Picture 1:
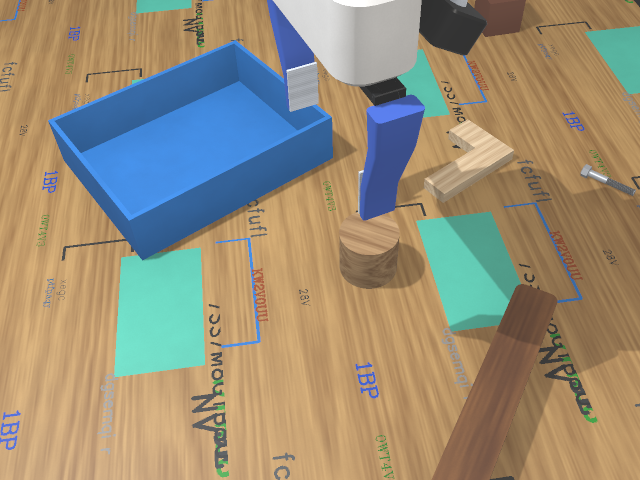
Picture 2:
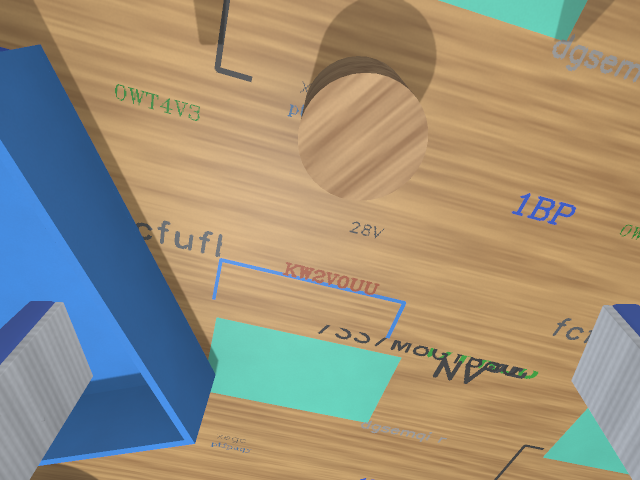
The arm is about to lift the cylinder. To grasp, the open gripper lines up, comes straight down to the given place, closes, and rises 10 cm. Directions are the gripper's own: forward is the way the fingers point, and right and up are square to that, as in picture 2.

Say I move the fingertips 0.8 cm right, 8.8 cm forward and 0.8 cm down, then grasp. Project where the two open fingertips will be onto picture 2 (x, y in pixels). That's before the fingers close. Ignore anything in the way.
(217, 197) and (482, 197)

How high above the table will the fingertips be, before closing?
2.2 cm

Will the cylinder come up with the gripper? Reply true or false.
false

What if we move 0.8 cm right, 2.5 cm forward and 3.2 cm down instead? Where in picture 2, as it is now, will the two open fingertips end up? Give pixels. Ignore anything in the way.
(181, 359) and (533, 362)

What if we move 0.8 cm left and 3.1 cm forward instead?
(107, 259) and (494, 261)

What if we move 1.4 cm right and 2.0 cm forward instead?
(178, 283) and (602, 285)
